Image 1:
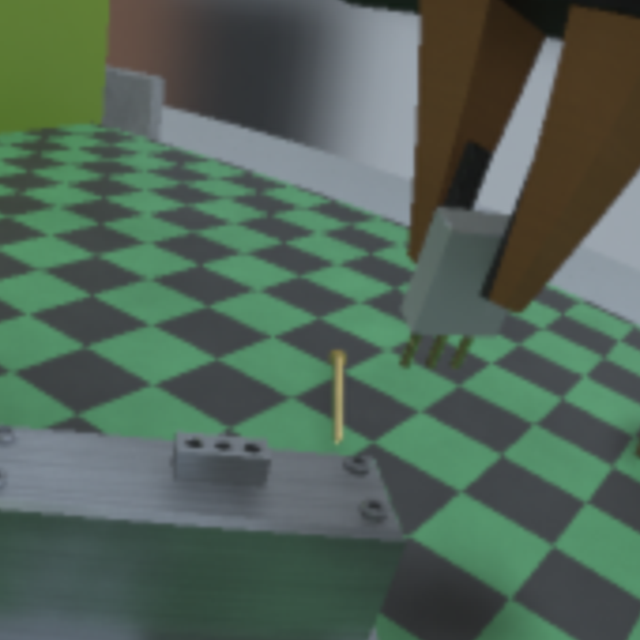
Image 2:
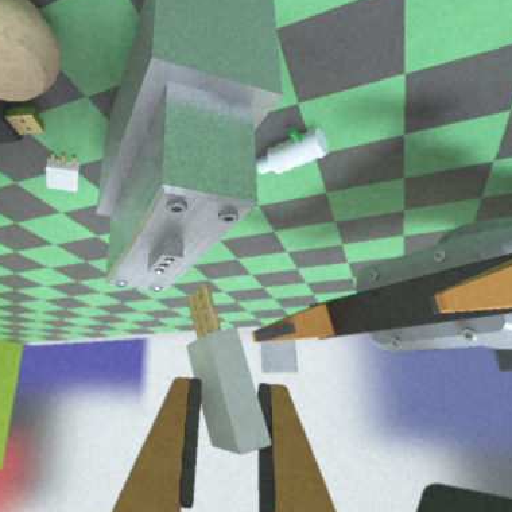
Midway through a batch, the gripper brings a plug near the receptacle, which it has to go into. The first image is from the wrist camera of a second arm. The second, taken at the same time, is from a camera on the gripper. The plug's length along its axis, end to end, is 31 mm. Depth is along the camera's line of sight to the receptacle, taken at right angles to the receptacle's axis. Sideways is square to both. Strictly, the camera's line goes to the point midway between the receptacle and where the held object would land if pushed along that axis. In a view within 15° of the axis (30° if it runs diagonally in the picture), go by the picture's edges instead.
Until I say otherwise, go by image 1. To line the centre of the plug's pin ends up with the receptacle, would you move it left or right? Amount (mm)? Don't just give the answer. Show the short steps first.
Tip at [430, 364], receptacle at [223, 445]
Gap along the axis ≈ 18.2 mm
Pushed straight in, it lands at [404, 452]
Its miss has a component of 177.4 px right
Scale that way ≈ 5.53 px/mm
Offset = 177.4 / 5.53 = 32.1 mm
Answer: left, 32.1 mm
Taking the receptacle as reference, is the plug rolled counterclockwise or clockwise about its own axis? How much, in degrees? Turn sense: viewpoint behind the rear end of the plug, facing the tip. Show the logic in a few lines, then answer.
Across its tip, its midline runs from [399, 364] to [459, 365]
Matched to the receptacle, that would run from [398, 361] to [460, 368]
So it's rolled about 6° counterclockwise
Answer: counterclockwise, 6°
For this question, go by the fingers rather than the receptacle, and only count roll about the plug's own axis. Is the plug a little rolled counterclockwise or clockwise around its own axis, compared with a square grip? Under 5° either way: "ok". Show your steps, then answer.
Across its tip, its midline runs from [399, 364] to [459, 365]
Square in the fingers, that would run from [405, 372] to [453, 357]
So it's rolled about 20° clockwise
Answer: clockwise
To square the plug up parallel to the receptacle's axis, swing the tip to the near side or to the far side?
near side
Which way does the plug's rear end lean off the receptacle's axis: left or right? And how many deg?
right, 5°
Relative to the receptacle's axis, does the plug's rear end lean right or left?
right
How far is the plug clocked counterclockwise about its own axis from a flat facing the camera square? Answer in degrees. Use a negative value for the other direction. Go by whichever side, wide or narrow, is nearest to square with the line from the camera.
35
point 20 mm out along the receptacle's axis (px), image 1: [241, 341]
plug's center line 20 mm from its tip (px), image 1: [468, 275]
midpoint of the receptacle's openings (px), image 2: [164, 265]
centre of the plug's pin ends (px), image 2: [196, 291]
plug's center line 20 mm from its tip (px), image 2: [223, 389]
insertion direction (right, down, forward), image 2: [0.03, -0.92, 0.40]
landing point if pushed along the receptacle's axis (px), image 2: [197, 214]
